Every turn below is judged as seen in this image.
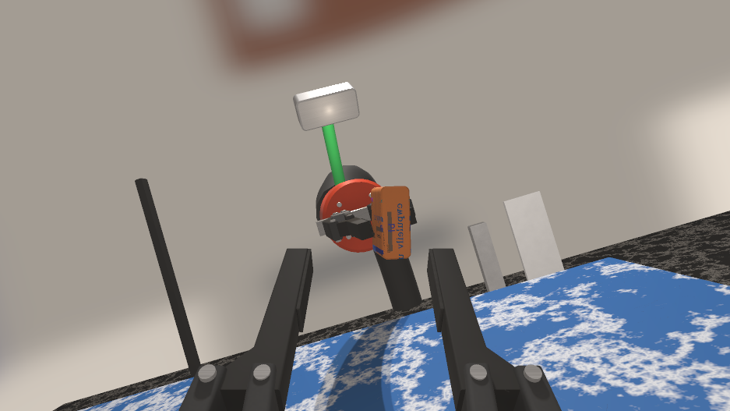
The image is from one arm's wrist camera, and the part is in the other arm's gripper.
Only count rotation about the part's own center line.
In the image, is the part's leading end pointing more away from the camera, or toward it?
toward
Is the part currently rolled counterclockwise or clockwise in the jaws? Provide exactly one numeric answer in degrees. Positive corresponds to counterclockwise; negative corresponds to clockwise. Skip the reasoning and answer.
-15
